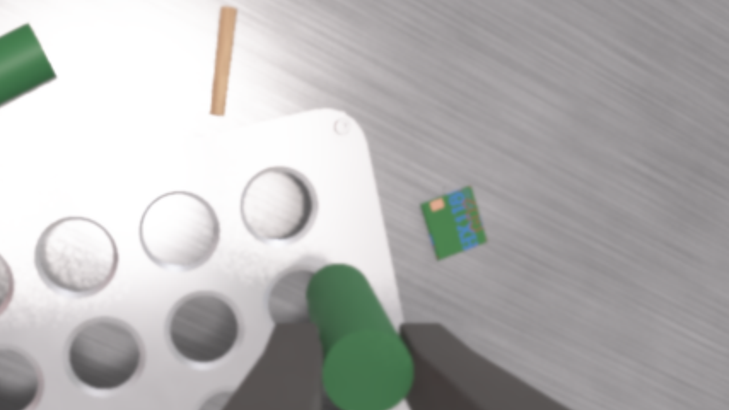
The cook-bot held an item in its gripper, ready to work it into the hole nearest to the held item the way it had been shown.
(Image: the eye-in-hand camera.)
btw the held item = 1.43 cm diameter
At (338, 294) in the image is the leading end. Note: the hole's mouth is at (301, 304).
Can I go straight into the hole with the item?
No. Swing the item's tail end 9° right and 5° up in the image, pivoting on its leading end. Move the item 0.75 cm down in the image. Then slide it straight in.
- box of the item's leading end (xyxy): [305, 262, 371, 326]
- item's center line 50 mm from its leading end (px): (366, 370)
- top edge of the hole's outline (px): (302, 270)
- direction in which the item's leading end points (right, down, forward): [0.00, -0.23, 0.97]
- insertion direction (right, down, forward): [-0.16, -0.14, 0.98]
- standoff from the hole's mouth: 3.33 cm
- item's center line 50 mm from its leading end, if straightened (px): (416, 341)
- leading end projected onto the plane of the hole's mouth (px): (306, 275)
